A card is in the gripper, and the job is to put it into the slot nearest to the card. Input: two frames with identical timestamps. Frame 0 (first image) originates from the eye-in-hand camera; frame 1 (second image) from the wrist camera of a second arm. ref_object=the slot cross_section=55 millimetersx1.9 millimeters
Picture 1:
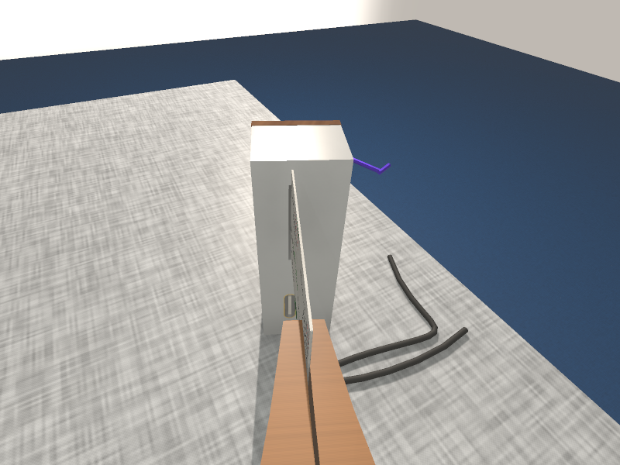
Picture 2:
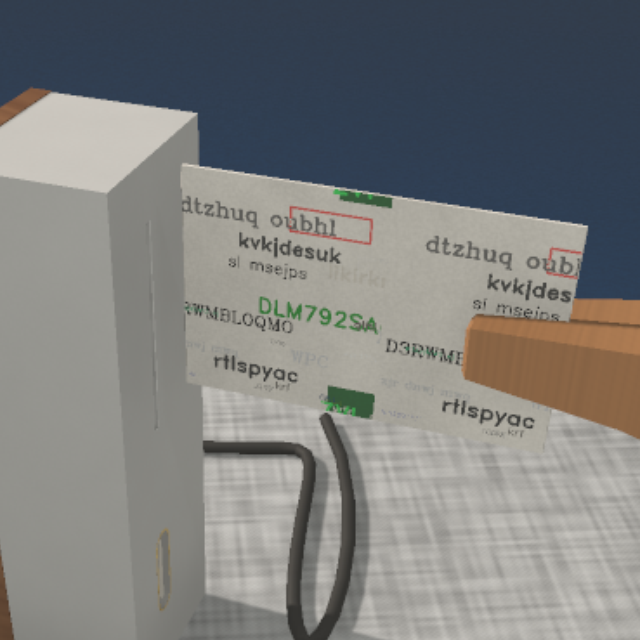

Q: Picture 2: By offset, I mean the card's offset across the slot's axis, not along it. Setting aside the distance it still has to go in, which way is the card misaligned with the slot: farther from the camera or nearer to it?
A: Nearer
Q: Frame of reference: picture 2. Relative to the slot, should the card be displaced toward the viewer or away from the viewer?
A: Away from the viewer
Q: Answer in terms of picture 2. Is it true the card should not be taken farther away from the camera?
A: No
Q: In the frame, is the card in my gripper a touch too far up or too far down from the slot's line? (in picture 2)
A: up
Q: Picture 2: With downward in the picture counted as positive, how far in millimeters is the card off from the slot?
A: -13.1 mm
